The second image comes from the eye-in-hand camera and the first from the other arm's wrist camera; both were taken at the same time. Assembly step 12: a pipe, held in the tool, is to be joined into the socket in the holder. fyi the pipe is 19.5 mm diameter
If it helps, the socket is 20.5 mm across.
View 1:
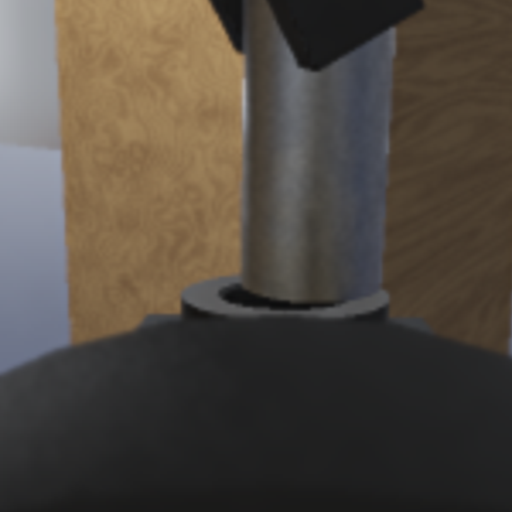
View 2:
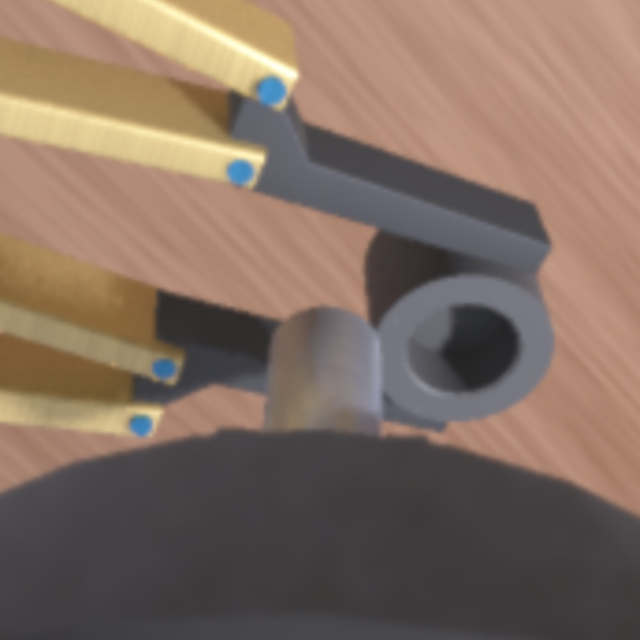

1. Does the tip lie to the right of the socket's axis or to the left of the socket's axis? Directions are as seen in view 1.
Right

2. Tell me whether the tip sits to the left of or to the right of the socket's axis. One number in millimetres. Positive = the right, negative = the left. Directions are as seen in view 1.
3.7

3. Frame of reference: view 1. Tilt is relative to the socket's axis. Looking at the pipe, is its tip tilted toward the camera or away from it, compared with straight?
away

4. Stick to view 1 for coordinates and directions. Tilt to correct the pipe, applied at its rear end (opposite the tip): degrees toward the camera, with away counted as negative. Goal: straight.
-3°

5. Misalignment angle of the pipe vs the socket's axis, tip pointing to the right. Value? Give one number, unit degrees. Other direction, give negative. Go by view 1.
-1

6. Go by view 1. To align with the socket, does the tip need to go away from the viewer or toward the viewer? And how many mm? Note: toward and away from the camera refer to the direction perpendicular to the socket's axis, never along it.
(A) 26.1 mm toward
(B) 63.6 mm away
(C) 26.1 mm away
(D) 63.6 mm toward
C
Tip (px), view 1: (310, 282)
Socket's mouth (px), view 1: (285, 294)
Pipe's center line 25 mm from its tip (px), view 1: (316, 99)
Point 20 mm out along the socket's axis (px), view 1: (287, 170)
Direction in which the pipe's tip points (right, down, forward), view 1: [-0.02, 0.96, 0.28]
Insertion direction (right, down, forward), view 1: [-0.01, 0.97, 0.23]
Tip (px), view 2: (325, 351)
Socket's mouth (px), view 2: (462, 352)
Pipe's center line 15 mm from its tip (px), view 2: (323, 403)
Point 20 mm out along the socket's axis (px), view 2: (475, 420)
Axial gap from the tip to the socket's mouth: 7.7 mm
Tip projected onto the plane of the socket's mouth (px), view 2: (324, 326)
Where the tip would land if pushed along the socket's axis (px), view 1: (309, 336)
